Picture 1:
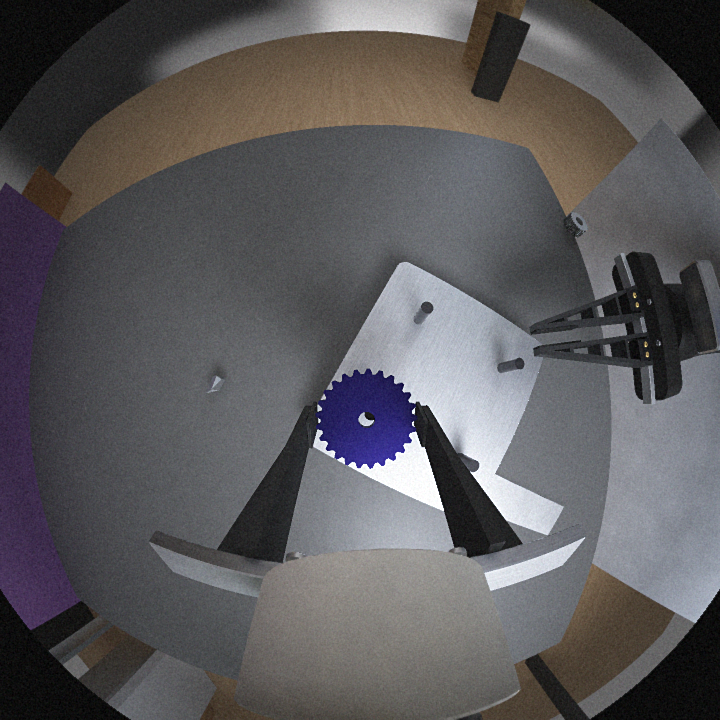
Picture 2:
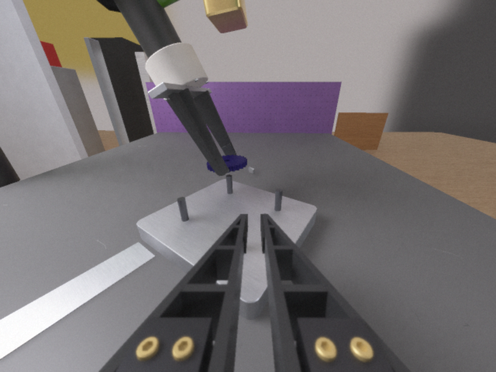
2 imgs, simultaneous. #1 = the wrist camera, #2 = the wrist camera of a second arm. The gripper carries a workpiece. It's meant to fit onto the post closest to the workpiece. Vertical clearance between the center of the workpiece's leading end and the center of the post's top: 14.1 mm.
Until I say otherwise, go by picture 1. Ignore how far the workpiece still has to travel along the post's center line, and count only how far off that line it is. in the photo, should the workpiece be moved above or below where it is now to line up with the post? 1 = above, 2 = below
1
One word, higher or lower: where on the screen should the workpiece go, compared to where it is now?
higher
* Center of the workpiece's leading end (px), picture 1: (366, 418)
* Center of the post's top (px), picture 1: (371, 413)
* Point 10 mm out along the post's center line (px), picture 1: (371, 414)
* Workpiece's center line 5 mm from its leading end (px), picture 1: (366, 419)
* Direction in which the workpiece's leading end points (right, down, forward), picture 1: [-0.01, 0.08, 1.00]
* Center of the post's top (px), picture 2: (228, 175)
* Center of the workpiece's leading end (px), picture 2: (227, 165)
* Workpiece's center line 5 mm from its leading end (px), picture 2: (227, 162)
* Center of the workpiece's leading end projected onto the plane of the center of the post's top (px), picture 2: (228, 174)
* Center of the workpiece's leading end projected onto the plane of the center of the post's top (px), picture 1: (365, 416)
